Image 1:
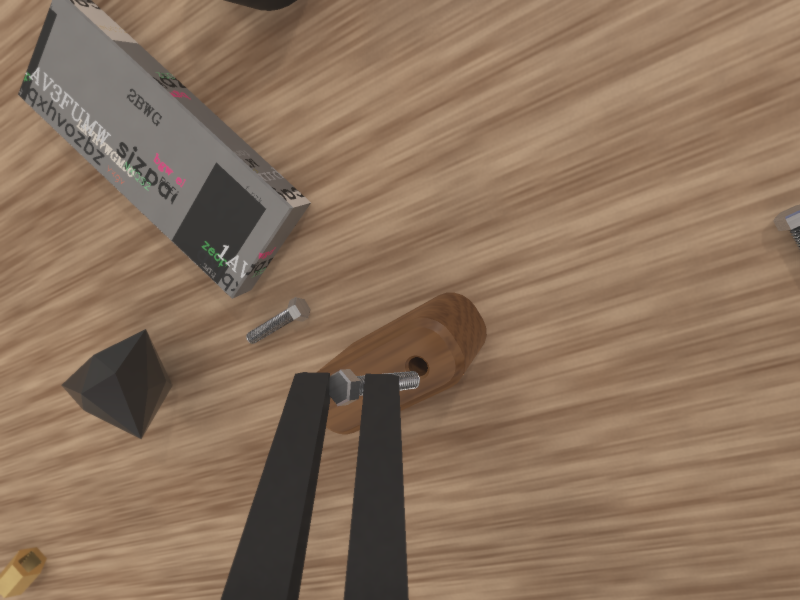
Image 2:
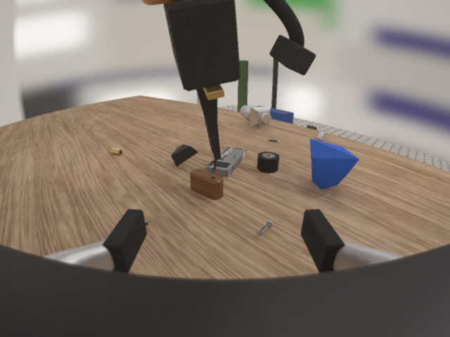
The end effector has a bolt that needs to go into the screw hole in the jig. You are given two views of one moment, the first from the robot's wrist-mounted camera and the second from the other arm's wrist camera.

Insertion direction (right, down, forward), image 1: [0.35, -0.28, 0.89]
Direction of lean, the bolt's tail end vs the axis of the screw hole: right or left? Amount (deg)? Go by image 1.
Left, 23°
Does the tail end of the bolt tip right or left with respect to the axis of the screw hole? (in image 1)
Left
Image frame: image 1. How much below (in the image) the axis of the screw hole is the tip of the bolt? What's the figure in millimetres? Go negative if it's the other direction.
-1
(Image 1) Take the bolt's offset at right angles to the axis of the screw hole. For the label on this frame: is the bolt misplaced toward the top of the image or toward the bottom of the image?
Top
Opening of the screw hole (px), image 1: (417, 367)
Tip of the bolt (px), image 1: (413, 379)
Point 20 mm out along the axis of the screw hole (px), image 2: (212, 161)
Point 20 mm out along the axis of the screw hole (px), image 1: (385, 404)
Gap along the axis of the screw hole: 9 mm
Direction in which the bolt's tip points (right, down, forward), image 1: [0.68, 0.02, 0.74]
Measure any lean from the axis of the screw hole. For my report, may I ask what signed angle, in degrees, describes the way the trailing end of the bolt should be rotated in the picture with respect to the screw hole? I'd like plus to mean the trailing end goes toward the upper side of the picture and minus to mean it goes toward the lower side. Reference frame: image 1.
-14°
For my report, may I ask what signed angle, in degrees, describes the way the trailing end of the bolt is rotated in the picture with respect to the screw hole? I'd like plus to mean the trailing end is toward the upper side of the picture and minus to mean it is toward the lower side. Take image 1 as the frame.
+14°
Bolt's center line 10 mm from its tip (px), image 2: (215, 162)
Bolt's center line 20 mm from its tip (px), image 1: (346, 387)
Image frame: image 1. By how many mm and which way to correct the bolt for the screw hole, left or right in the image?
2 mm left
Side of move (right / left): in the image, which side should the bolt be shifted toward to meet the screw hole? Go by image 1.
Left
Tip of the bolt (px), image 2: (214, 171)
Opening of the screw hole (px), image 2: (212, 177)
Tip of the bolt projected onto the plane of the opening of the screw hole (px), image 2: (214, 178)
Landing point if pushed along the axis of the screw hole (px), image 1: (426, 364)
